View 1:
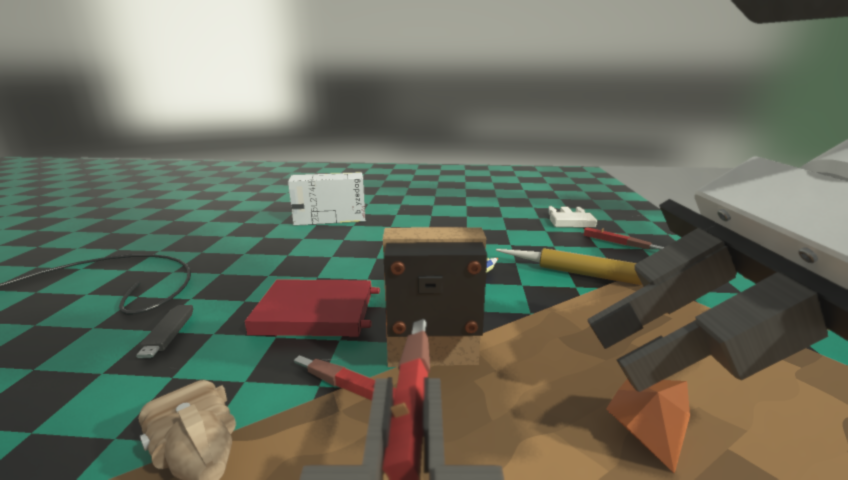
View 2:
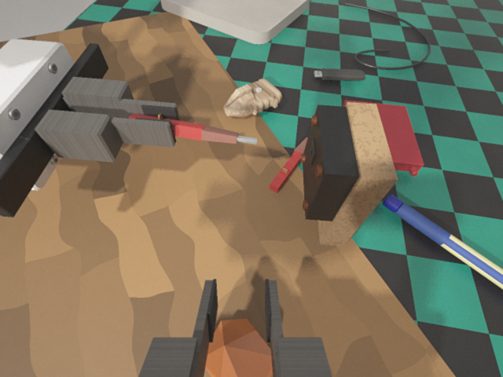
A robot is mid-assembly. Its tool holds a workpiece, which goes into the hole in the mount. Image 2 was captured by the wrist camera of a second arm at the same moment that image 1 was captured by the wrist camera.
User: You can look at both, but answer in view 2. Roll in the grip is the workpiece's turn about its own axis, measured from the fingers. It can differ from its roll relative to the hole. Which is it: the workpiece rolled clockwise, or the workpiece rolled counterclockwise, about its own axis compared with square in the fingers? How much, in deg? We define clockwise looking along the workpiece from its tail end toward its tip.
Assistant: 24 degrees counterclockwise

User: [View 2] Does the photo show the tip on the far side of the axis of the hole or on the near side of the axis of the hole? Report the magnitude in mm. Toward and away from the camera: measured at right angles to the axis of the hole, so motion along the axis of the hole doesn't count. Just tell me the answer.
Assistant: 3.6 mm to the far side

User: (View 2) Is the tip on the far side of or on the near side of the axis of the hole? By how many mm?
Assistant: 3.6 mm to the far side

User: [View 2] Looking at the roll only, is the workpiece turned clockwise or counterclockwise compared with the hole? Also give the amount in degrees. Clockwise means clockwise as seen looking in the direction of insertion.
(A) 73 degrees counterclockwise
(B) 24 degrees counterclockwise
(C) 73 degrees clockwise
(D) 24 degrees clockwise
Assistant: B

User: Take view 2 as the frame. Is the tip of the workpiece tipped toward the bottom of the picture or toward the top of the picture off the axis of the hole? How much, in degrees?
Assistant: 5 degrees down

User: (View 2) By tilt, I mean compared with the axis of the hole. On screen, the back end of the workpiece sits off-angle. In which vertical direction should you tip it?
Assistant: Down
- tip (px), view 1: [419, 322]
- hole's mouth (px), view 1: [430, 285]
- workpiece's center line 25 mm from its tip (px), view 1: [414, 364]
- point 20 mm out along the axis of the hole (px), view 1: [432, 310]
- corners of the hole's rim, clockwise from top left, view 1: [425, 283], [435, 283], [435, 287], [425, 287]
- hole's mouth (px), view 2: [311, 151]
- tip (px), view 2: [256, 141]
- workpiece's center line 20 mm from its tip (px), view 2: [218, 135]
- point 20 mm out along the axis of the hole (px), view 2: [271, 148]
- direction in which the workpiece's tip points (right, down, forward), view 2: [0.99, 0.16, 0.00]
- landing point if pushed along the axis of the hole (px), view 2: [310, 145]
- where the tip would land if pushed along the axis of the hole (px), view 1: [419, 286]
